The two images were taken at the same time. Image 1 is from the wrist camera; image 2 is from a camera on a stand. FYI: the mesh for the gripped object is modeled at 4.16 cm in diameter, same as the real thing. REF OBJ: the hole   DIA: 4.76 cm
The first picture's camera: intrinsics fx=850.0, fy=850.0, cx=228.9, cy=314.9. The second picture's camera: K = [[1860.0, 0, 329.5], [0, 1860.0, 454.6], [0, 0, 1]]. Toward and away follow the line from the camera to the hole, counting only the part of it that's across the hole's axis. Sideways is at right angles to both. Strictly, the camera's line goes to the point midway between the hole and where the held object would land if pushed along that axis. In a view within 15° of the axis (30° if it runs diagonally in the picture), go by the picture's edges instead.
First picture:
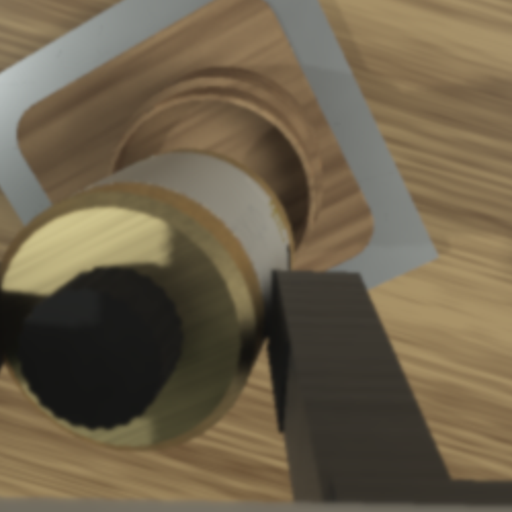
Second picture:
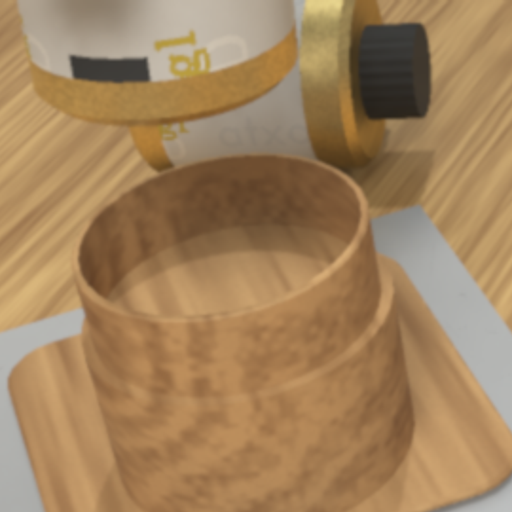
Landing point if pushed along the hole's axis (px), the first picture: (209, 213)
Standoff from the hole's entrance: 28.8 mm
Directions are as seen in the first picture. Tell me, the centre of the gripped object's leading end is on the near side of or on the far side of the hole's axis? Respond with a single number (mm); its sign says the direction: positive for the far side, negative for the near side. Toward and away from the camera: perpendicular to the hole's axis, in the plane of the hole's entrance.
2.4
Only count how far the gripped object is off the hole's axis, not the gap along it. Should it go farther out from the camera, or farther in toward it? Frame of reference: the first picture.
Farther in toward the camera, 2.4 mm.
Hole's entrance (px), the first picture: (208, 202)
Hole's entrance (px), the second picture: (218, 231)
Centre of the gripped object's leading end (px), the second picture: (167, 76)
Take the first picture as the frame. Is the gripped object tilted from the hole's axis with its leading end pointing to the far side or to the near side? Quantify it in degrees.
0°
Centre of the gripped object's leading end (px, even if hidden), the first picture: (194, 249)
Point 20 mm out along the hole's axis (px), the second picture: (194, 125)
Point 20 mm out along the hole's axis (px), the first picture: (199, 225)
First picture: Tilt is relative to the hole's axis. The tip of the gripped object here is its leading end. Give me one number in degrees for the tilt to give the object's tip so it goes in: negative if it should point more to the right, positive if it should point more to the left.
+7°
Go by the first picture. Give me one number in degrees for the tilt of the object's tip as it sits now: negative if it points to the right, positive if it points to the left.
-7°
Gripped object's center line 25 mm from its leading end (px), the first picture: (162, 283)
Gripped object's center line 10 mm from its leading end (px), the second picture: (158, 15)
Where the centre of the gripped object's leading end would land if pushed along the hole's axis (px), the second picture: (203, 231)
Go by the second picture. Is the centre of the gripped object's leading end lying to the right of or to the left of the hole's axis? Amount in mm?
2.5 mm left
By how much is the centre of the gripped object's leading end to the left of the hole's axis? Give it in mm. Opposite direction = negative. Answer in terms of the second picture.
2.5
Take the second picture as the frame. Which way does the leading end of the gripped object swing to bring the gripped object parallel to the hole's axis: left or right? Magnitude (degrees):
5° right
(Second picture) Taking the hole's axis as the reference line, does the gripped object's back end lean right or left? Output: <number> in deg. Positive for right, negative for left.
5
